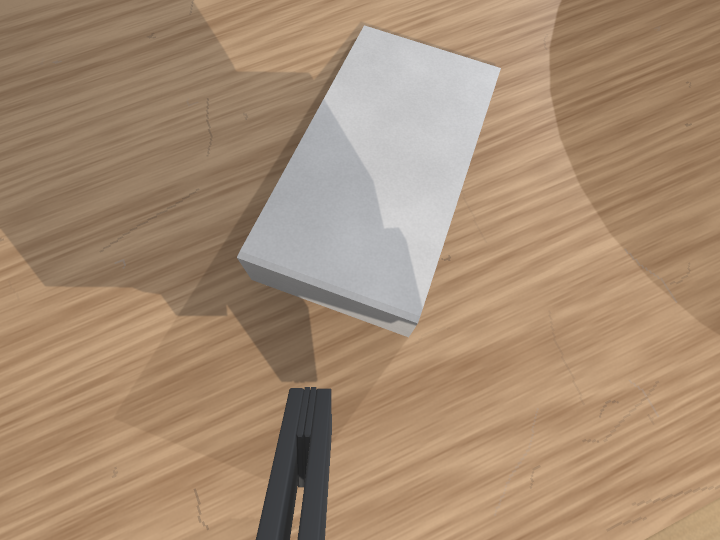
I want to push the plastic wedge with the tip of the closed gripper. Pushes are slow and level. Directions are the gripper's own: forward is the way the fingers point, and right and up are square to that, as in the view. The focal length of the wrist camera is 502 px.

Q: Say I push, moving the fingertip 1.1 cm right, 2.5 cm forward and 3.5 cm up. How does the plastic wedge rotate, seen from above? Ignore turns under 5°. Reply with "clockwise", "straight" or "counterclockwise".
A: straight

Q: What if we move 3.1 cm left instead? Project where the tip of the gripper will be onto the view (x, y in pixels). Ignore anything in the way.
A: (189, 409)

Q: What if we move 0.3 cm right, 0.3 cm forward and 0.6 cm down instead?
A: (322, 422)

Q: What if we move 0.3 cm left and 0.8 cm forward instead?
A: (303, 393)
